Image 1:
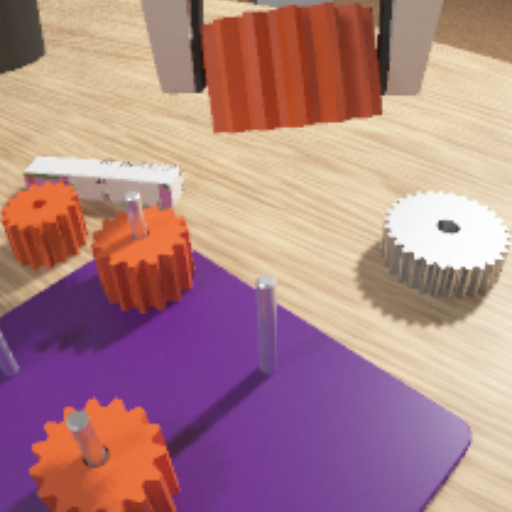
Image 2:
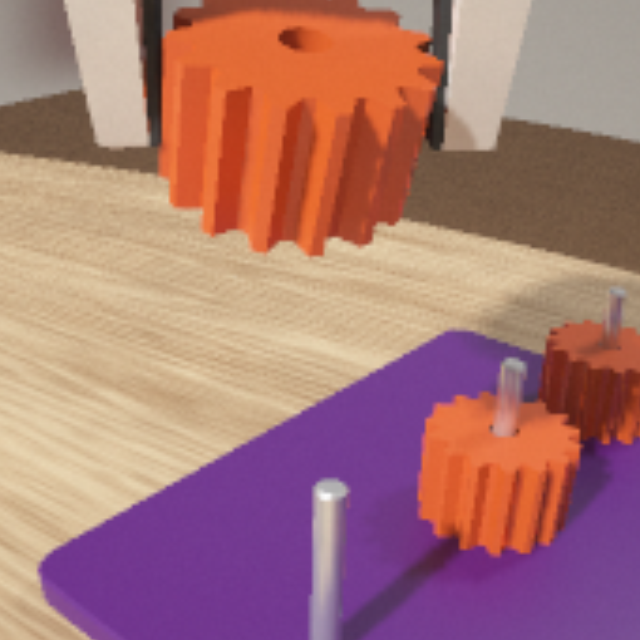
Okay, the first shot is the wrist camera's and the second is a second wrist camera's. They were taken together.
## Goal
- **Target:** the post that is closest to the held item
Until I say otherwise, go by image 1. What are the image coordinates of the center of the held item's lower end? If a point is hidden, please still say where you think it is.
(297, 121)
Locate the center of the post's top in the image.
(265, 279)
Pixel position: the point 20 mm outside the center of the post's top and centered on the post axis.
(264, 219)
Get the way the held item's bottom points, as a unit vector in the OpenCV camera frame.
[0.11, 0.94, 0.32]
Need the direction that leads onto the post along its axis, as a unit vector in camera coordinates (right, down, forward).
[-0.01, 0.75, 0.66]
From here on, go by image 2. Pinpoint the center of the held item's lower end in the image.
(284, 173)
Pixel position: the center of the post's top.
(331, 486)
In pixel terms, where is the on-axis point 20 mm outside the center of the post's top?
(335, 377)
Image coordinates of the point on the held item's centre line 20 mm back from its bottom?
(303, 53)
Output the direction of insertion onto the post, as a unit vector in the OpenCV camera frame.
[-0.01, 0.87, 0.49]
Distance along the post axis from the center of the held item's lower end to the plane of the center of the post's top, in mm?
49.9 mm
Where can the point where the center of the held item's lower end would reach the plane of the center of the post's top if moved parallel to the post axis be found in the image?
(283, 467)
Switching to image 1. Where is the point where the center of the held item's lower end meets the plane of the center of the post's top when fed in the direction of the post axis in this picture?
(294, 293)
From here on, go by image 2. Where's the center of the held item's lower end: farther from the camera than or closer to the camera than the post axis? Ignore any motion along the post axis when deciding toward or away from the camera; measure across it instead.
Farther
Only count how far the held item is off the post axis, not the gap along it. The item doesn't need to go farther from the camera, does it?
No, it doesn't.
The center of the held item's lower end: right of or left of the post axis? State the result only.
Left
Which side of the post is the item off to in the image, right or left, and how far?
Left, 7.9 mm
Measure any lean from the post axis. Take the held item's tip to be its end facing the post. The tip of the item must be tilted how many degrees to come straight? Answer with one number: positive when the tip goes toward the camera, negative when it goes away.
+23°
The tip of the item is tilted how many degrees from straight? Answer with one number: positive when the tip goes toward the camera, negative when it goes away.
-23°
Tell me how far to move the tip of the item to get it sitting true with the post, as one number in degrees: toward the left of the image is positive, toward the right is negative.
-8°
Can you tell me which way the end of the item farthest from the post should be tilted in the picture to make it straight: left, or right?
Left
